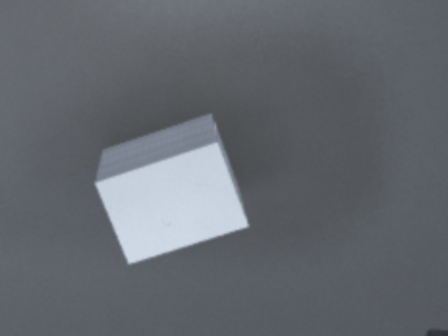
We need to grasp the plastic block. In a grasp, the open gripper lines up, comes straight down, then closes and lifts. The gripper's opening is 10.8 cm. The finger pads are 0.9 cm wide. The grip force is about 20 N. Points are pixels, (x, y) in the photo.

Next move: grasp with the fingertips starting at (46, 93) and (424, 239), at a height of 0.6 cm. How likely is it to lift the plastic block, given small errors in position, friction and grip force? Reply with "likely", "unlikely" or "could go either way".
unlikely
